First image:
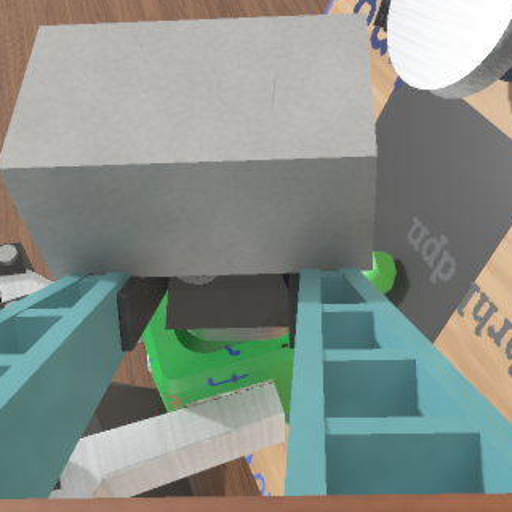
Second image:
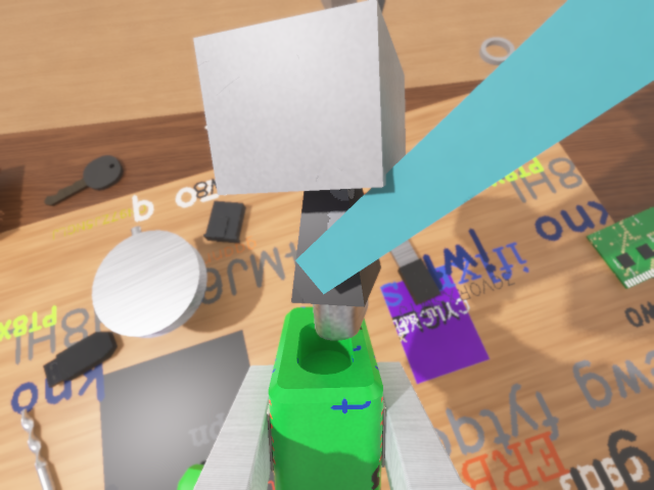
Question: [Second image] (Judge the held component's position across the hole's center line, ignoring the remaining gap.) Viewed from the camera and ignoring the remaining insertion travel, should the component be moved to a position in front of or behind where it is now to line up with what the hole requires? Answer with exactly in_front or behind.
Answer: in_front

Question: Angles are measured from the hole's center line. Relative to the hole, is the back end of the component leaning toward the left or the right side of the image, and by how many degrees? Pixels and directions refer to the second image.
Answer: Toward the left side, 3 degrees

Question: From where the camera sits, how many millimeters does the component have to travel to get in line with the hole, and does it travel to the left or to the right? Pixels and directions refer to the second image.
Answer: 5 mm, to the left

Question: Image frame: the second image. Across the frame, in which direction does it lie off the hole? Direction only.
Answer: right

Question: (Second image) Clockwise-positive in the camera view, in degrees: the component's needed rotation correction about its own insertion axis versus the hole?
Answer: -18°

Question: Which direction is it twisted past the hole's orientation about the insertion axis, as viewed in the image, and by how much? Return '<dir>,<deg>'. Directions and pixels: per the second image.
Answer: clockwise,18

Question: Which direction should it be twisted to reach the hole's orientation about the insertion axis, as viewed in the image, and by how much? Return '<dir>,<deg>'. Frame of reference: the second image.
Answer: counterclockwise,18
